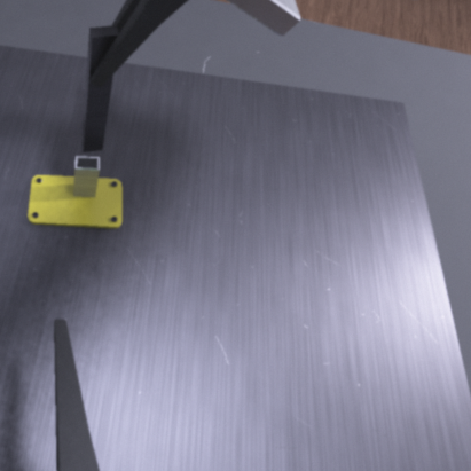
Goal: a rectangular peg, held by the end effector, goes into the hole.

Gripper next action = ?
Turn the rectangular peg 11 deg clockwise, as seen from its tail end. Move the rectangular peg 2 mm to the left and 5 mm nearer to the camera. Then slide it straight in.

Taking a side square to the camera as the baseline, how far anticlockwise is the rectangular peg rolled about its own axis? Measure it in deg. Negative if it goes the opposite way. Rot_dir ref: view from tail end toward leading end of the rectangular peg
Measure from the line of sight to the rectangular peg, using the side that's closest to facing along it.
14

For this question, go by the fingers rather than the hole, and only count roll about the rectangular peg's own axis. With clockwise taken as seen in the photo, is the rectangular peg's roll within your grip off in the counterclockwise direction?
Yes

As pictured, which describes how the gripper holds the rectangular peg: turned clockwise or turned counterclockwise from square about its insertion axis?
It's held turned counterclockwise from square.

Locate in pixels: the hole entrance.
(87, 162)

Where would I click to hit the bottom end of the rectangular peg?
(91, 147)

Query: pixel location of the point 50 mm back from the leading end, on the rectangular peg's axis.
(98, 80)

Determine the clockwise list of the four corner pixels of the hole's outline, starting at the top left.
(77, 157), (98, 158), (97, 168), (76, 167)

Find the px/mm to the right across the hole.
1.5

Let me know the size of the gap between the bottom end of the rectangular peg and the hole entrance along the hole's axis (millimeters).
10 mm

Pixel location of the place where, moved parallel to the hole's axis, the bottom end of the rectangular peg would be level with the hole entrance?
(90, 157)
